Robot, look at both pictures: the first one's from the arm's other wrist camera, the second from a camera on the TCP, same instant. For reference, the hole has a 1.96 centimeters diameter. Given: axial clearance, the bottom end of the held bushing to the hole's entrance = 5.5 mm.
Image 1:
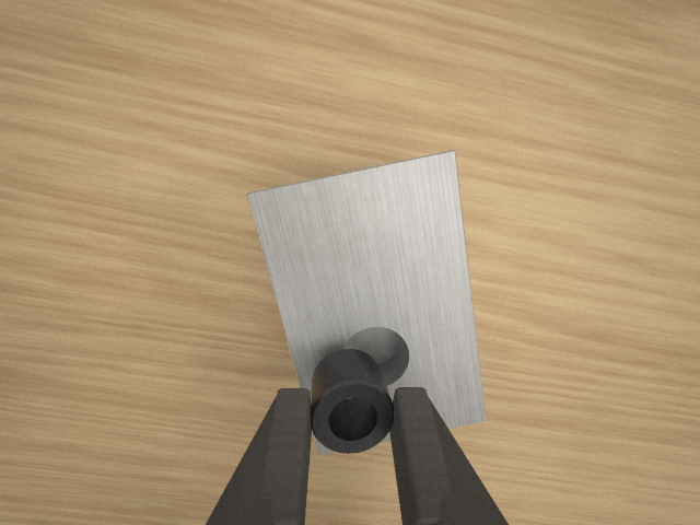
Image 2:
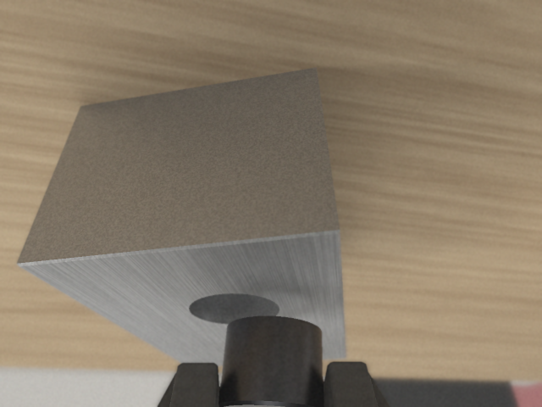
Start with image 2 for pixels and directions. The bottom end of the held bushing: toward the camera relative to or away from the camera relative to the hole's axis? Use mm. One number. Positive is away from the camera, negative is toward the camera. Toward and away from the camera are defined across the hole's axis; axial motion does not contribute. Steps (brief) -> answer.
Image 2: leading end at (274,331), hole at (234,310)
Image 1: leading end at (347,381), hole at (375,358)
Let g be the gap along the axis, d the offset away from image 2's camera, and s the offset to the right in image 2
s ≈ 8.3 mm
In image 2 it looks 3.9 mm out along the axis: 0.95 g + 0.33 d - 0.02 s = 3.9
In image 1 it looks 4.1 mm out along the axis: 0.52 g - 0.83 d - 0.2 s = 4.1
Solving: g = 5.5 mm, d = -3.5 mm
Final answer: -3.5
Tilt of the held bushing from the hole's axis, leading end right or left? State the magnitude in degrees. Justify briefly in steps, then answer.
Leading end at (274,331)
10 mm back along its center line: (271,385)
If it were straight, that would be at (275,385)
The difference has a component of 3.6 px left
At about 5.34 px/mm, that's 3.6 / 5.34 = 0.7 mm
Its tail end leans asin(0.7 / 10) = 4° that way, so its leading end points right
Final answer: right, 4°
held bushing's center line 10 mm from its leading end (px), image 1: (351,406)
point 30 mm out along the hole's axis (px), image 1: (395,443)
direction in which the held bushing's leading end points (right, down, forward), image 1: [-0.11, -0.21, 0.97]
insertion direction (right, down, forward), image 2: [-0.02, -0.82, 0.58]
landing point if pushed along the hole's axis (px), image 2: (273,304)
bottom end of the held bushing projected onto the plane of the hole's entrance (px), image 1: (346,369)
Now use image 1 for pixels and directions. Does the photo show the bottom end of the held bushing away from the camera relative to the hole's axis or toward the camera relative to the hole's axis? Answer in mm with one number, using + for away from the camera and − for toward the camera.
2.3
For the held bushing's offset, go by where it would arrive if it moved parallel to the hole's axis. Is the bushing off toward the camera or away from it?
away
